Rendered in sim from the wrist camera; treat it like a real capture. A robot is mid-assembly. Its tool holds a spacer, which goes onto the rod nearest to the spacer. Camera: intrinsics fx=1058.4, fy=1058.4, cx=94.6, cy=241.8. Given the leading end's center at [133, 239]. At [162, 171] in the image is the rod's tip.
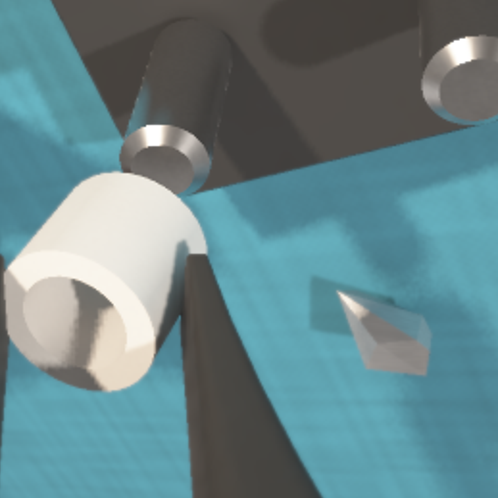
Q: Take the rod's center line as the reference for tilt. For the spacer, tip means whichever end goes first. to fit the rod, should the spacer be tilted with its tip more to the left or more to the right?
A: left
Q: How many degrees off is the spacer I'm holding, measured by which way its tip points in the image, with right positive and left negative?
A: 13°
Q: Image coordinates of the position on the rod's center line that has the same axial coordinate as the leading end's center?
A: [146, 232]
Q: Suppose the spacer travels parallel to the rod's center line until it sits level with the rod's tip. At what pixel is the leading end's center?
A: [150, 178]
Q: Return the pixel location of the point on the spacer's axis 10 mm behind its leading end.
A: [103, 282]
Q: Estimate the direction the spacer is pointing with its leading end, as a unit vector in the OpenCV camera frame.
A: [0.40, -0.53, 0.74]
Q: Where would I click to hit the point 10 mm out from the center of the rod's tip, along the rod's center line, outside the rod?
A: [150, 215]
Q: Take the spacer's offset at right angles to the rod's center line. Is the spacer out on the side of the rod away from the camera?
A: Yes
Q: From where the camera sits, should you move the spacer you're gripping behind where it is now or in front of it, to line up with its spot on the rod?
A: In front
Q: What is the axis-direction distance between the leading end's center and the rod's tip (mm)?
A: 13.4
